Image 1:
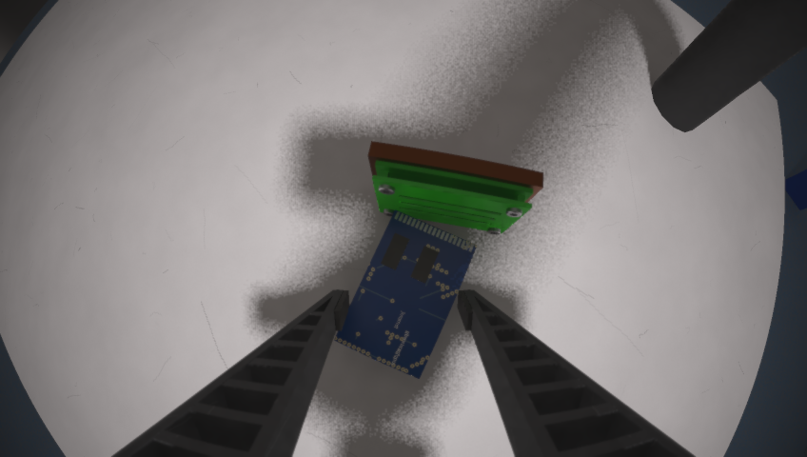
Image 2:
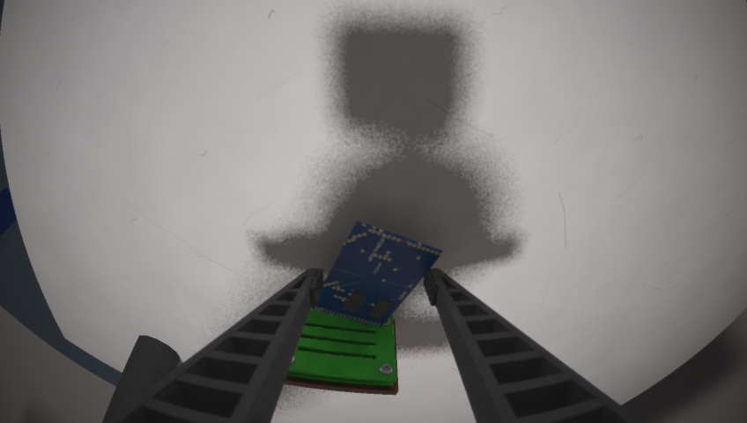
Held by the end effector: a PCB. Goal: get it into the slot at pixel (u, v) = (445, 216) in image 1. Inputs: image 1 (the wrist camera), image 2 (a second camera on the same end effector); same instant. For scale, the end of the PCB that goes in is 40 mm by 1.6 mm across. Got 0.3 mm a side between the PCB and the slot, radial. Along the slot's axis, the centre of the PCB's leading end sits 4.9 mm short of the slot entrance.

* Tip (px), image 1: (436, 227)
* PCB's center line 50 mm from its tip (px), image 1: (389, 331)
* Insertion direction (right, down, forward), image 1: [0.18, -0.95, 0.24]
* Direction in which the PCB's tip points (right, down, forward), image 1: [0.41, -0.88, 0.23]
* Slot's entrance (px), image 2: (339, 327)
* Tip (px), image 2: (346, 318)
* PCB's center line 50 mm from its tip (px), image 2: (387, 259)
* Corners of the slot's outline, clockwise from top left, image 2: (302, 321), (375, 329), (375, 333), (301, 324)
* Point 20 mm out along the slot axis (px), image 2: (343, 306)
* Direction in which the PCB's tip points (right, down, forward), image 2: [-0.41, 0.73, 0.54]
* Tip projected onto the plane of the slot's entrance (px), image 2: (345, 323)
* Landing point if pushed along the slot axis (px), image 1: (437, 217)

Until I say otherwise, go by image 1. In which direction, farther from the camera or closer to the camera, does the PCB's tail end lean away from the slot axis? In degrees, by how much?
Closer, 1.2°

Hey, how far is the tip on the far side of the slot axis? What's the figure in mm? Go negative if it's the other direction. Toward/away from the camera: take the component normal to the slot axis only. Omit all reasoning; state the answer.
3

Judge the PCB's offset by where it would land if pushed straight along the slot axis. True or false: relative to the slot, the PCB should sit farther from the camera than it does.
False
